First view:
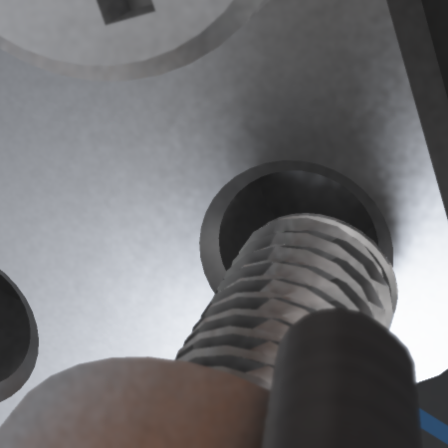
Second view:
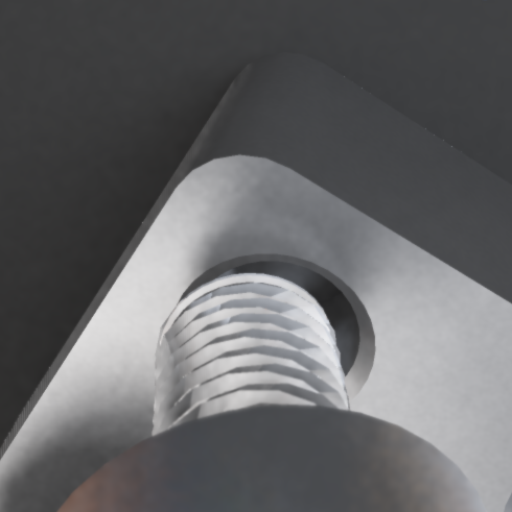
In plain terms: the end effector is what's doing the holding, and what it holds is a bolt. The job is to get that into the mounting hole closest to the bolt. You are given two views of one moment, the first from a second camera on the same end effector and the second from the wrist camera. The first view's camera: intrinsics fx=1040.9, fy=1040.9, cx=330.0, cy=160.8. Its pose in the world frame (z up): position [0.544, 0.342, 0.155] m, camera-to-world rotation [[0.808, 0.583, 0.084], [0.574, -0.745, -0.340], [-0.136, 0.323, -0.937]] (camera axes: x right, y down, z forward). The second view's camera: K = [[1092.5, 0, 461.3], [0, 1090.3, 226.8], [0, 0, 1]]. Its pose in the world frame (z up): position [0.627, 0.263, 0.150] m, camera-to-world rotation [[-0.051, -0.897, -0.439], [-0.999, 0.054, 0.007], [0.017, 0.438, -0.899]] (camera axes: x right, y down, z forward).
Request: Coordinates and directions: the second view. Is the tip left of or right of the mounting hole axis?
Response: Left

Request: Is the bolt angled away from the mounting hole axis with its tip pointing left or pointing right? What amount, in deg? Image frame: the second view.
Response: 11 deg left

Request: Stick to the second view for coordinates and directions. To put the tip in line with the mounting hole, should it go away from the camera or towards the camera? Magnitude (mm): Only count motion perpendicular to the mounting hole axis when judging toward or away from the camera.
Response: 2.8 mm away
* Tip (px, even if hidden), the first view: (319,281)
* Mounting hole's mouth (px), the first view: (295,253)
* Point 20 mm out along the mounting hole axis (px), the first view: (263,330)
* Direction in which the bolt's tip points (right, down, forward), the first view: [0.26, -0.46, 0.85]
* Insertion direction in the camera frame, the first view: [0.14, -0.32, 0.94]
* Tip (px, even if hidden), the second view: (247,345)
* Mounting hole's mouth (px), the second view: (273,344)
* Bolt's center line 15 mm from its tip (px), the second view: (254,424)
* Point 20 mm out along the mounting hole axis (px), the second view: (246,447)
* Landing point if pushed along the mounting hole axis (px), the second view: (255,318)
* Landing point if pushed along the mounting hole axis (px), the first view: (326,260)

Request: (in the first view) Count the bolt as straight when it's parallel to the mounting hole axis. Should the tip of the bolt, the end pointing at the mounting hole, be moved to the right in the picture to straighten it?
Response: No

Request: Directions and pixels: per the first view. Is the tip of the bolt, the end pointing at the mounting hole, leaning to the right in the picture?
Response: Yes
